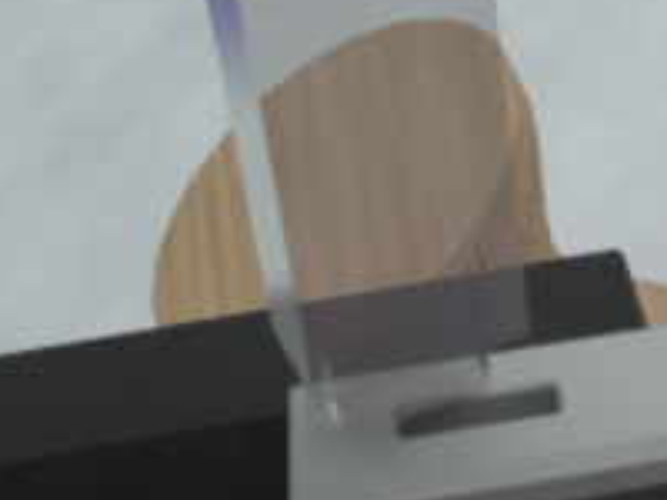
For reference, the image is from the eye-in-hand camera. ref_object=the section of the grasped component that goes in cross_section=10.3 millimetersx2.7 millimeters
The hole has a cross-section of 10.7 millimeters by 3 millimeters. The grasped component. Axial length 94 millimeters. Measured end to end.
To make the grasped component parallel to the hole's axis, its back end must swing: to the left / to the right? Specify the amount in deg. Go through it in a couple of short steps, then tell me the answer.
Tip at (411, 401)
20 mm back along its center line: (373, 152)
If it were straight, that would be at (361, 149)
The difference has a component of 11.4 px to the right
At about 17.1 px/mm, that's 11.4 / 17.1 = 0.7 mm
Its back end leans asin(0.7 / 20) = 2° that way, so its tip points to the left
=> 2° left
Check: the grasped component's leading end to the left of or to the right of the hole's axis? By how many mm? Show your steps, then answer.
Tip at (411, 401), hole at (478, 408)
Gap along the axis ≈ 1.4 mm
Pushed straight in, it lands at (415, 417)
Its miss has a component of 63.9 px to the left
Scale that way ≈ 15.35 px/mm
Offset = 63.9 / 15.35 = 4.2 mm
=> 4.2 mm left
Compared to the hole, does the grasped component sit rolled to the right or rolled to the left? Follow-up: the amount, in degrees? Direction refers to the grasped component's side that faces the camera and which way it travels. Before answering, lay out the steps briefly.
Across its tip, its midline runs from (340, 426) to (481, 377)
Matched to the hole, that would run from (336, 412) to (486, 391)
So it's rolled about 17° to the right
=> 17° right
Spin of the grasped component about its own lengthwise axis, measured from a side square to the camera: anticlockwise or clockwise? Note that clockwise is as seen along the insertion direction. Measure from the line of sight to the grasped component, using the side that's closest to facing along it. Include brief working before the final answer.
Across its tip, its midline runs from (340, 426) to (481, 377)
Square to the camera, that would run from (336, 413) to (486, 389)
So it's rolled about 15° anticlockwise
=> Anticlockwise
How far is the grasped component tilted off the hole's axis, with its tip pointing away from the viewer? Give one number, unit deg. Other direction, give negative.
1
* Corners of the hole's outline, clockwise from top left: (396, 407), (555, 381), (560, 409), (398, 436)
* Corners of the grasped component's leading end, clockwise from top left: (333, 414), (474, 366), (488, 388), (346, 438)
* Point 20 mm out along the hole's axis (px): (435, 160)
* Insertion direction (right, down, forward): [0.03, 0.81, 0.59]
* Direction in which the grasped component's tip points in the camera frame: [-0.01, 0.80, 0.60]
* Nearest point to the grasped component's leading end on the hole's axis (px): (475, 392)
